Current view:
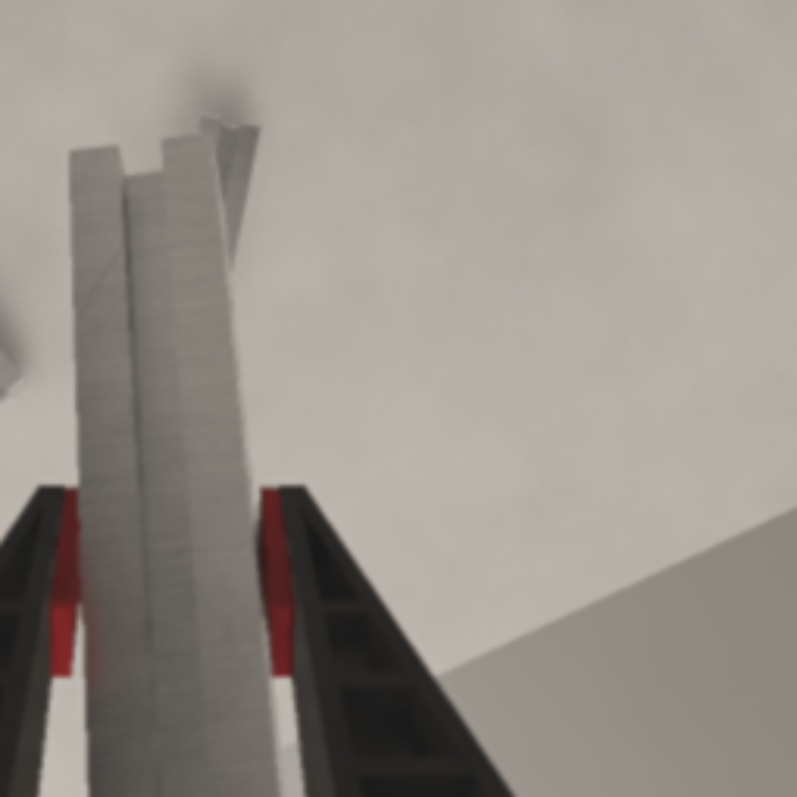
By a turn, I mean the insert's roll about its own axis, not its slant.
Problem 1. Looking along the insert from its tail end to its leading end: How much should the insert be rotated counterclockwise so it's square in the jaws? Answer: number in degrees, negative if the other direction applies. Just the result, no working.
-7
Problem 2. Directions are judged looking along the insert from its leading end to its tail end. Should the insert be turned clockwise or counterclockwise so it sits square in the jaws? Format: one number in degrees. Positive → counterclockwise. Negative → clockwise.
7
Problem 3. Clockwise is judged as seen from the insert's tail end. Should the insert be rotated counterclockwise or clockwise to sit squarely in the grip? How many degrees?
Clockwise, 7°
